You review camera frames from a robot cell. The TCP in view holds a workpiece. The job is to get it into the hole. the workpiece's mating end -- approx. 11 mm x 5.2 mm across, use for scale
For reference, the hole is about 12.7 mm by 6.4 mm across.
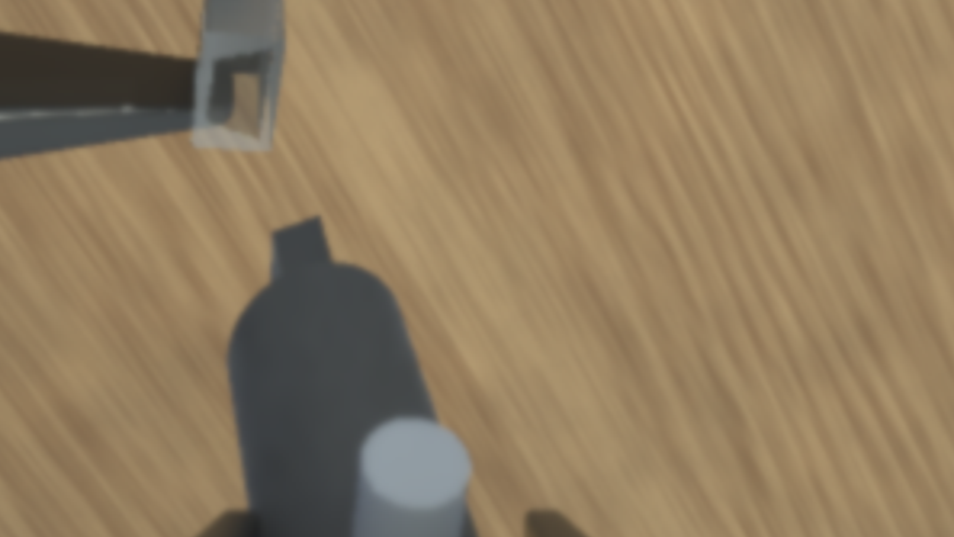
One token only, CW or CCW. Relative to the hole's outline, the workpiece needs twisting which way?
CW

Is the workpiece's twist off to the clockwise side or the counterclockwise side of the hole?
counterclockwise

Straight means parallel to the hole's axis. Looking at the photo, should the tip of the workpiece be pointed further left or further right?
It should be pointed further right.

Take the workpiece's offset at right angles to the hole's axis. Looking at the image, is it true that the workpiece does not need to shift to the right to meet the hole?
Yes

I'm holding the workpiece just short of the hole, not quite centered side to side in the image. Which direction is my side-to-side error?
Rightward.

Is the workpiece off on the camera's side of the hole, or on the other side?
the other side

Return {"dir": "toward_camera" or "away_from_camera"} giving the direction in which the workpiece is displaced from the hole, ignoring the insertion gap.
{"dir": "away_from_camera"}
